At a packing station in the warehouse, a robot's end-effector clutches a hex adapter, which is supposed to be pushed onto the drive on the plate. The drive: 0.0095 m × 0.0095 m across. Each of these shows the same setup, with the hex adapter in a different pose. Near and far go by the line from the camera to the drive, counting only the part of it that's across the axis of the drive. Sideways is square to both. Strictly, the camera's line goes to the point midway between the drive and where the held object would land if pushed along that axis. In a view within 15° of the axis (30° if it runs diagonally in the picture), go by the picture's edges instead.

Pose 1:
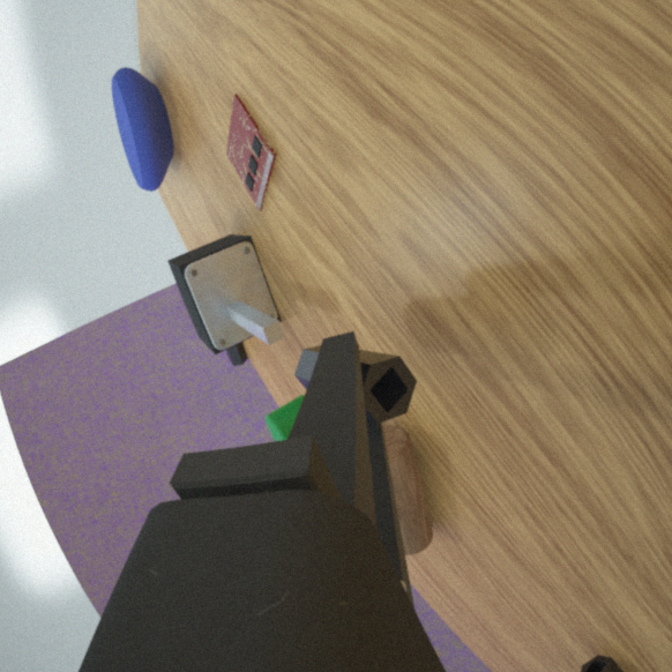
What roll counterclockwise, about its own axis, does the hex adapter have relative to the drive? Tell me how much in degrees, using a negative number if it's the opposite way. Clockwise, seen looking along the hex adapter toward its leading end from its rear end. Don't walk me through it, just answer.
+13

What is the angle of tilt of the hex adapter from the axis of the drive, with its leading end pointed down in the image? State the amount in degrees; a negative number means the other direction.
+6
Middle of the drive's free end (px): (274, 333)

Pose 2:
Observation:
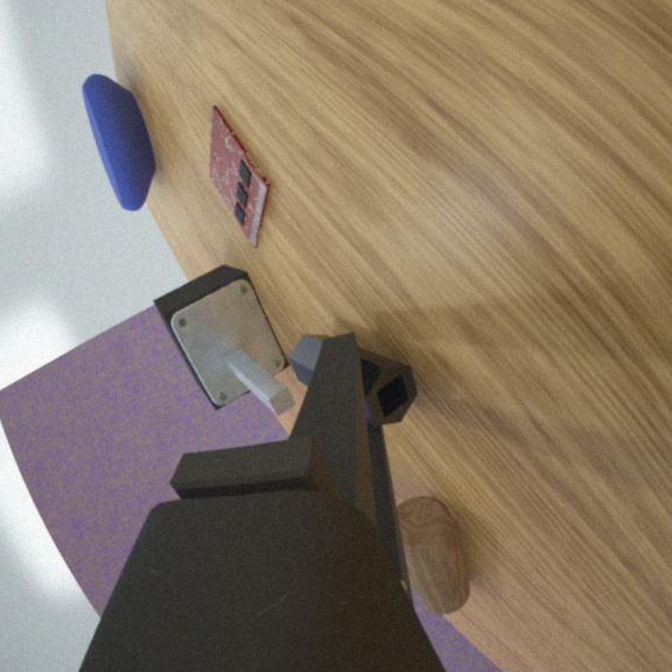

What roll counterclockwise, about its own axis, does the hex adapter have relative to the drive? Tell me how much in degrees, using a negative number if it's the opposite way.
-3

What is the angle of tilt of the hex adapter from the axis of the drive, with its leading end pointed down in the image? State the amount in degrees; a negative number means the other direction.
+2
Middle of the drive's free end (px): (282, 401)

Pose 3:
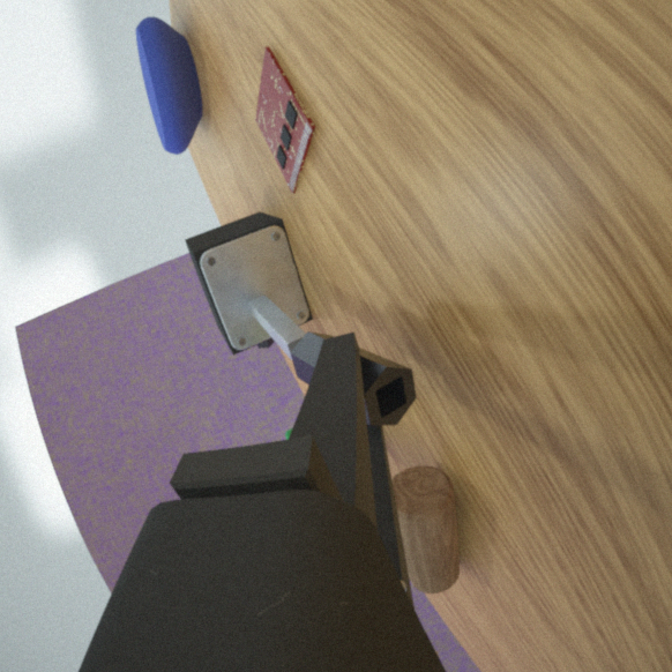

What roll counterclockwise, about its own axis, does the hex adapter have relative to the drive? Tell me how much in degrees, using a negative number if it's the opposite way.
-6

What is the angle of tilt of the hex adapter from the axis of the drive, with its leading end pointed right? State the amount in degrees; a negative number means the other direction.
-8
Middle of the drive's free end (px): (301, 349)

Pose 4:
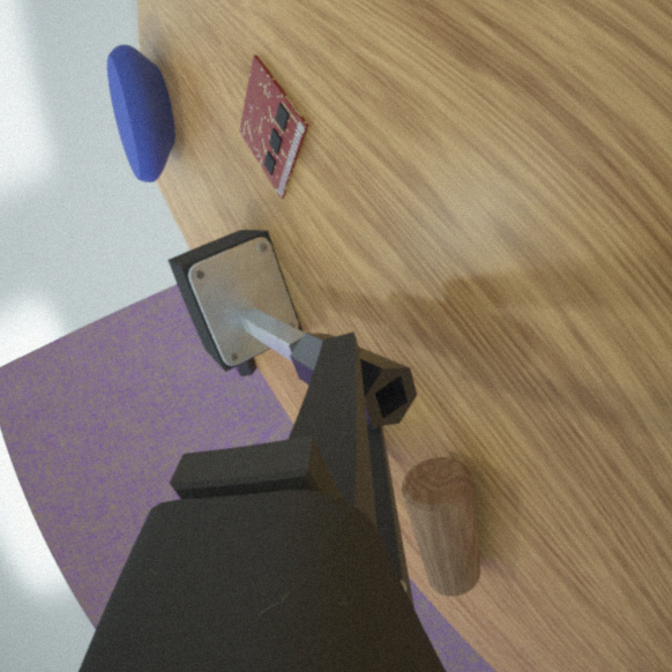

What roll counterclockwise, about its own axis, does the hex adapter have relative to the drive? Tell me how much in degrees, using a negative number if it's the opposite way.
0

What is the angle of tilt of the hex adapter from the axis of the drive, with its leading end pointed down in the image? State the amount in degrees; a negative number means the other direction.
0
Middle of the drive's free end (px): (302, 349)

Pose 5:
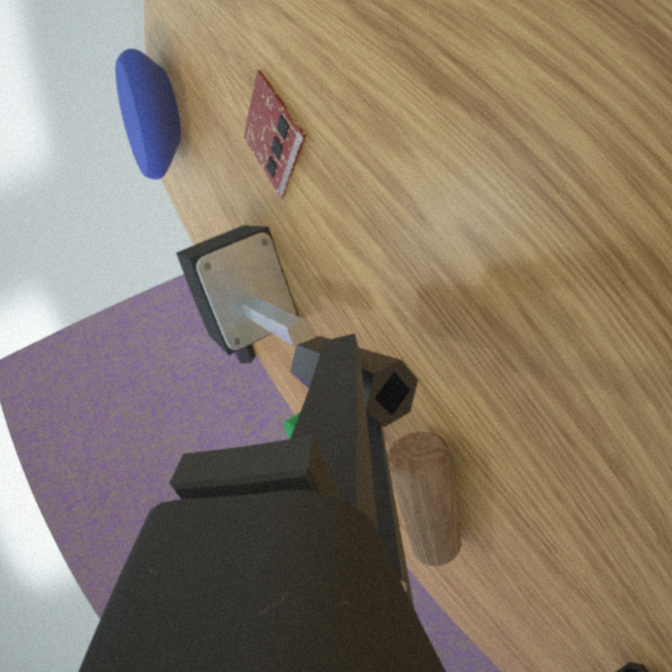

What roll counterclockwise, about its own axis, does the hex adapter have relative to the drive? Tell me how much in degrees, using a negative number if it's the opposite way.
+21

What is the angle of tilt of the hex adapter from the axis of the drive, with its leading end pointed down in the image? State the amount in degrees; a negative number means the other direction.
+5
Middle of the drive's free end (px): (299, 332)
